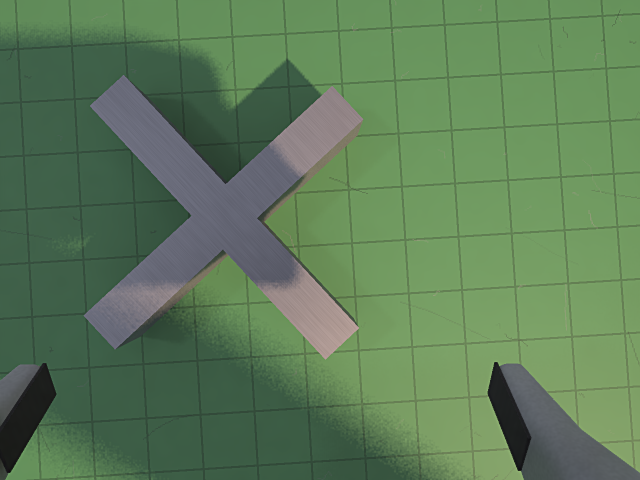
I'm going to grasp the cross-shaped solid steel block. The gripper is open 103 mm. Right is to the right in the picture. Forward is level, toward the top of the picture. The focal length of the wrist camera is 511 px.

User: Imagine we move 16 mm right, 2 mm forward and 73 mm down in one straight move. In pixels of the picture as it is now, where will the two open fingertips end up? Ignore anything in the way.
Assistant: (193, 324) and (466, 324)

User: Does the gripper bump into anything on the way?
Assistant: No.

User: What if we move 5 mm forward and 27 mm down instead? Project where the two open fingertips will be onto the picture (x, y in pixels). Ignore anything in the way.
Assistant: (100, 338) and (458, 337)

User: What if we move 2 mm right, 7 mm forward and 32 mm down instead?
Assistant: (112, 325) and (458, 325)

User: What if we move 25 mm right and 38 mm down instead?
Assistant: (194, 347) and (527, 346)

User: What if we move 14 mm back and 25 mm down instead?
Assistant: (97, 404) and (460, 403)

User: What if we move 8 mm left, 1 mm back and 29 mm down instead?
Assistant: (74, 356) and (428, 356)
